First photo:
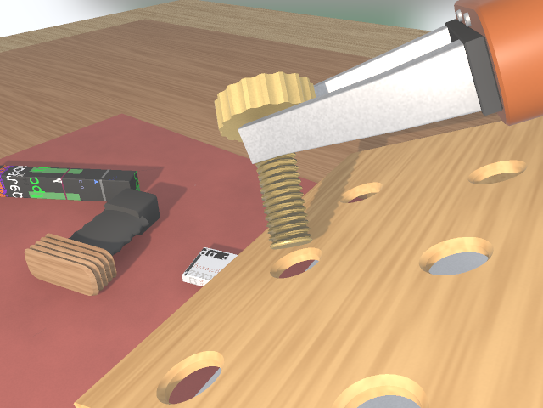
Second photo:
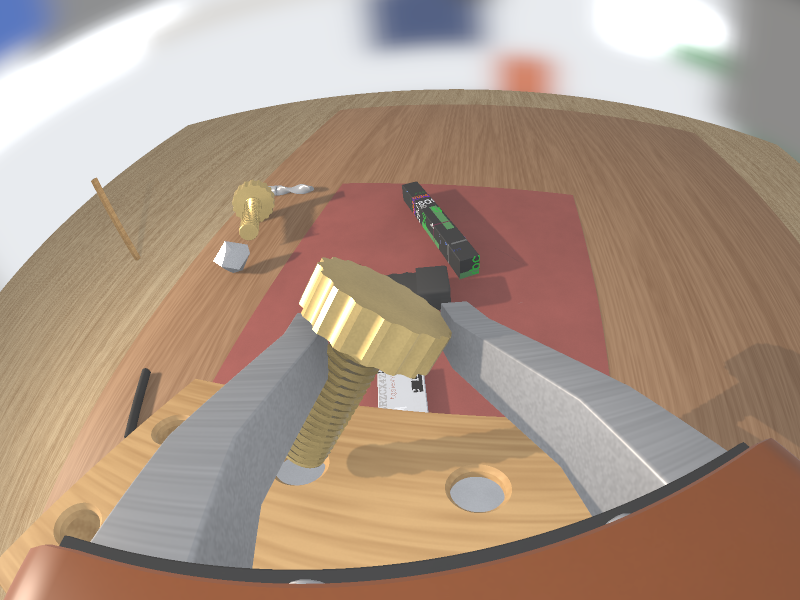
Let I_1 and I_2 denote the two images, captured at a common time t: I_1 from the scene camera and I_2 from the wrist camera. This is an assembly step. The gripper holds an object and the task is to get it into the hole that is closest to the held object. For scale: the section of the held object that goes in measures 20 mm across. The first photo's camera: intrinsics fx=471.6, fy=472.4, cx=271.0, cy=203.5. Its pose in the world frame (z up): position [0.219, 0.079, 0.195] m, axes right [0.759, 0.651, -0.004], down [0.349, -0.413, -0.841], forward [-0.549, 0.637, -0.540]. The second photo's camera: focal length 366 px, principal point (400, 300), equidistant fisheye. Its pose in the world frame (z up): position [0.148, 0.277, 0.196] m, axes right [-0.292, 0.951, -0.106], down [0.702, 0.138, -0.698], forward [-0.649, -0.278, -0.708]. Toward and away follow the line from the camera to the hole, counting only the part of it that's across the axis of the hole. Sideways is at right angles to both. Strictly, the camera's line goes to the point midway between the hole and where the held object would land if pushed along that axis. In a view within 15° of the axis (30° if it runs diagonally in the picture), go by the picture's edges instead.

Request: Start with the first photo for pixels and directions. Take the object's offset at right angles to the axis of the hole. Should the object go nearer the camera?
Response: Yes
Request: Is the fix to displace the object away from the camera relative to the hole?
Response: No
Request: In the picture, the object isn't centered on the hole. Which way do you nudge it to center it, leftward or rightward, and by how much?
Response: Leftward, 1 mm
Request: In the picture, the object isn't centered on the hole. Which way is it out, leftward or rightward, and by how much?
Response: Rightward, 1 mm
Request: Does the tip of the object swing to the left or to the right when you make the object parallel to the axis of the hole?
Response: Right
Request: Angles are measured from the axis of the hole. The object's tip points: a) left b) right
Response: a
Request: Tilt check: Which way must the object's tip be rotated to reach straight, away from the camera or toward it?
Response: The tip must be rotated 27° away from the camera.
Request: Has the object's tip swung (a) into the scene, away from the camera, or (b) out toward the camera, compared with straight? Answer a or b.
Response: b
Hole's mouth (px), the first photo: (295, 262)
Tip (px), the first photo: (291, 245)
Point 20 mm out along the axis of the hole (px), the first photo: (279, 223)
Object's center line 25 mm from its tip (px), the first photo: (281, 191)
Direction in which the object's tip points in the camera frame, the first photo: [0.17, 0.97, -0.19]
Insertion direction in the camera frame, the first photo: [0.38, 0.88, 0.28]
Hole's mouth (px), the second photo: (299, 463)
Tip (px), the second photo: (302, 450)
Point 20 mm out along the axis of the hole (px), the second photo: (290, 426)
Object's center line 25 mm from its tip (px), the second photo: (326, 405)
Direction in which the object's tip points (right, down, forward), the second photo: [-0.48, 0.84, 0.25]
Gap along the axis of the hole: 7 mm
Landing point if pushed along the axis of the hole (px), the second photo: (305, 463)
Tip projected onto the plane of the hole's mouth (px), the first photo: (297, 259)
